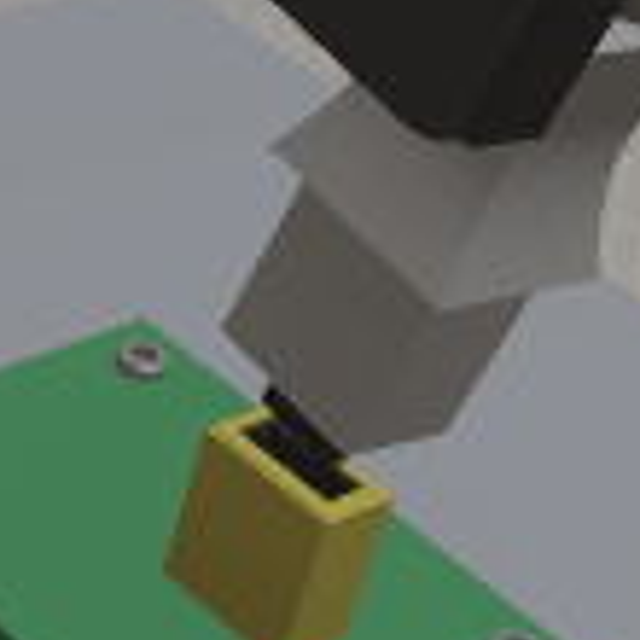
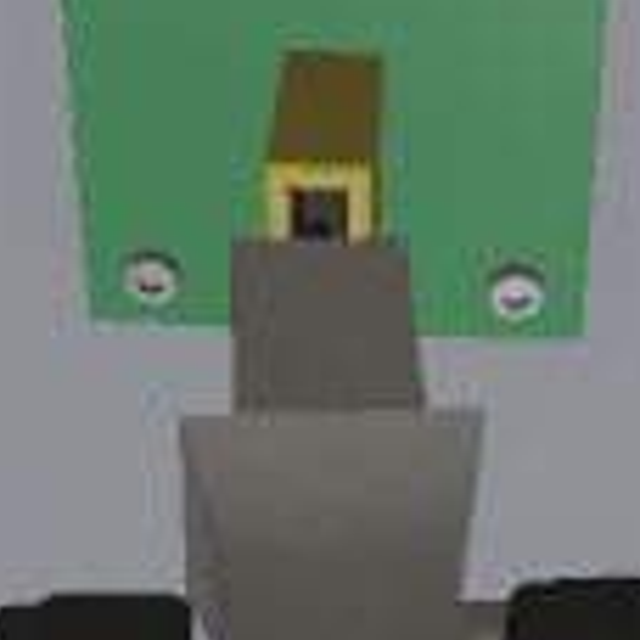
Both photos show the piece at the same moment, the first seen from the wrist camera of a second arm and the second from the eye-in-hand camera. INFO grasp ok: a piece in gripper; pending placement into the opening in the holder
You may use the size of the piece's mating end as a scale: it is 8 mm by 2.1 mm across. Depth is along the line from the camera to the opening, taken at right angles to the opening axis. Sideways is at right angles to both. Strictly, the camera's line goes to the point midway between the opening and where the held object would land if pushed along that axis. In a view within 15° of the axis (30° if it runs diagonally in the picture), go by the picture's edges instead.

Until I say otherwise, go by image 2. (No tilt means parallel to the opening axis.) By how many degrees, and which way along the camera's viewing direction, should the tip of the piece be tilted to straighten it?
7° away from the camera
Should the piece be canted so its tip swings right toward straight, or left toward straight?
Right
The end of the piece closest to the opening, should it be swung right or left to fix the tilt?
It should be swung right.
